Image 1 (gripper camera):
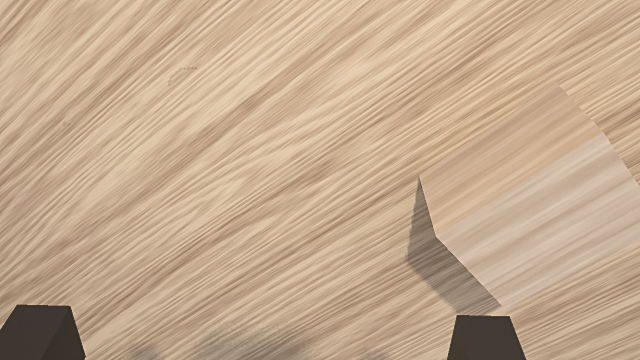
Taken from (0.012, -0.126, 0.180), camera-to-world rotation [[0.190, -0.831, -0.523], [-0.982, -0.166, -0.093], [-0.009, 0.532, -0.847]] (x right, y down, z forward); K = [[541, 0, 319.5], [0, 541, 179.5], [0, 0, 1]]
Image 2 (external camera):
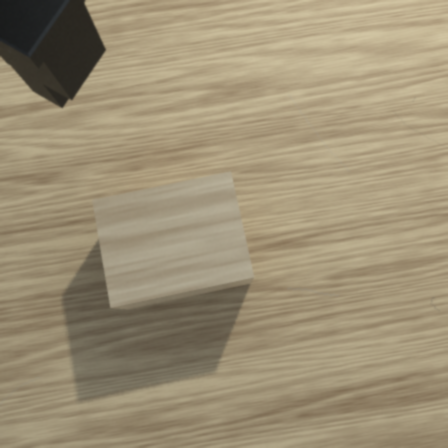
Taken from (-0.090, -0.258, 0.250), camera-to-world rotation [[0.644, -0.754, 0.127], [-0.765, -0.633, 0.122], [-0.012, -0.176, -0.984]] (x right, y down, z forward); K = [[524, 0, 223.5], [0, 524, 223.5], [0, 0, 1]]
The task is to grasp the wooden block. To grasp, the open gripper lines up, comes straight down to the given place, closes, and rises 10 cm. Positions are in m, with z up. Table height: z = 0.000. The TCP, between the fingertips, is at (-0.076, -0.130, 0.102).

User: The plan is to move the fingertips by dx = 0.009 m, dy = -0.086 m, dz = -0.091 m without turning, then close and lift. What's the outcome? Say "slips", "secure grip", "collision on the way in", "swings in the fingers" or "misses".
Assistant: slips
